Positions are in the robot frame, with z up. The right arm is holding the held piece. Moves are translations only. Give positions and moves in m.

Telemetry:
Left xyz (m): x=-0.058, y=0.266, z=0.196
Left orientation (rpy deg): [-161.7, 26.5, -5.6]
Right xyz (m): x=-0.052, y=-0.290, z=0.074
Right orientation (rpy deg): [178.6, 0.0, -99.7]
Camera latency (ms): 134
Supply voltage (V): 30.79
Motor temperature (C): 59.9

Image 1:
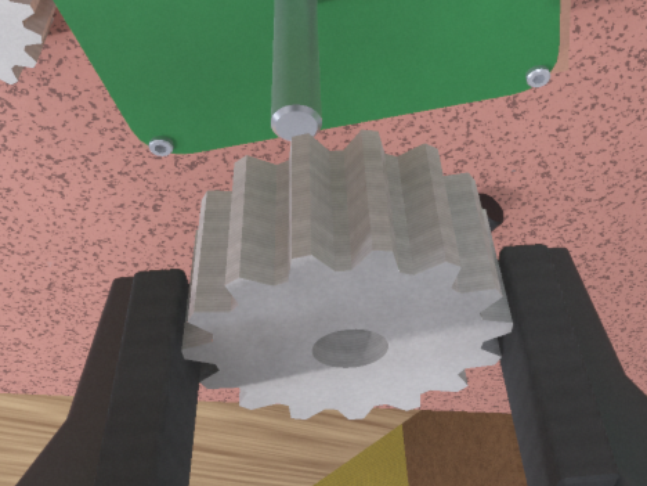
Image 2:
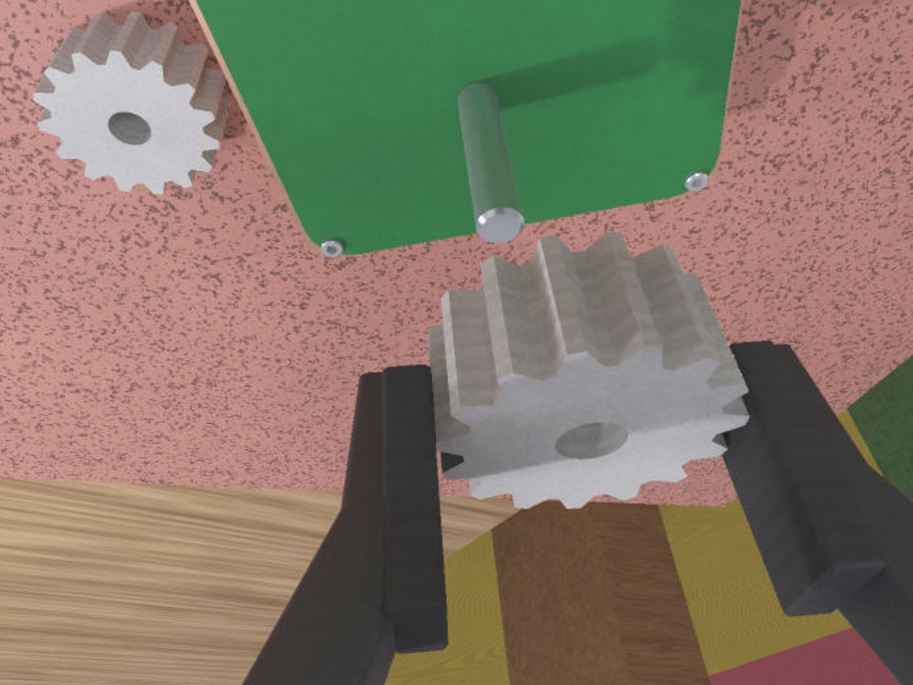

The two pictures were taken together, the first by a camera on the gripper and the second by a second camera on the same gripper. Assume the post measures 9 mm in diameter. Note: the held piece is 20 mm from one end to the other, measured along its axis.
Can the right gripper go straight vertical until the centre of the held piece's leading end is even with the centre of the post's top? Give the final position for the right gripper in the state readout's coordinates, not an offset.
x=-0.052, y=-0.290, z=0.049
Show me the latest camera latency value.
134 ms
